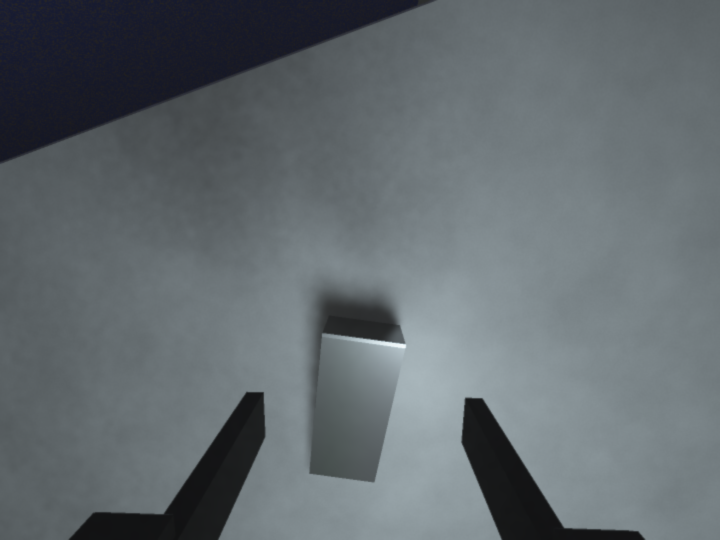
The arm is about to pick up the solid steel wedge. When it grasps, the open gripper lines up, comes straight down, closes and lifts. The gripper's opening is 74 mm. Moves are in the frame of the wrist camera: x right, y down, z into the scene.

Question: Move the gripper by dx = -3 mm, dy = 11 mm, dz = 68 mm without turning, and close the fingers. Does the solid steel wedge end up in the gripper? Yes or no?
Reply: Yes

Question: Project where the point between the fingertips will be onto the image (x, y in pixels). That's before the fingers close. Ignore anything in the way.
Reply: (356, 379)

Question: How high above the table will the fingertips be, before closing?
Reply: 10 mm

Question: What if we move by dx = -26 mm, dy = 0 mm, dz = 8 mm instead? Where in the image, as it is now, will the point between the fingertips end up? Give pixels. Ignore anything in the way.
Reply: (299, 405)

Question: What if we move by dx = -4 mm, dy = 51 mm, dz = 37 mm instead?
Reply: (354, 483)

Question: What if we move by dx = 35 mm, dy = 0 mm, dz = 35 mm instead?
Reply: (432, 381)

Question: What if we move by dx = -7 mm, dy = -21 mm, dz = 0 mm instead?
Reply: (345, 358)
